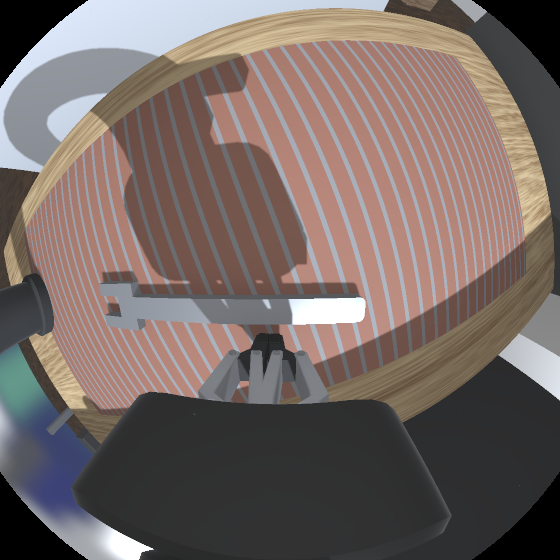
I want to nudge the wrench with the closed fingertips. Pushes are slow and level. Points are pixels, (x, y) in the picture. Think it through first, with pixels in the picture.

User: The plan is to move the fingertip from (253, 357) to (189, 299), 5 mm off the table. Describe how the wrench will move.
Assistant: Center of mass: (198, 308)
The line of the push goes through the center of mass.
That leaves almost no lever to turn it.
Answer: It slides along with almost no turn.
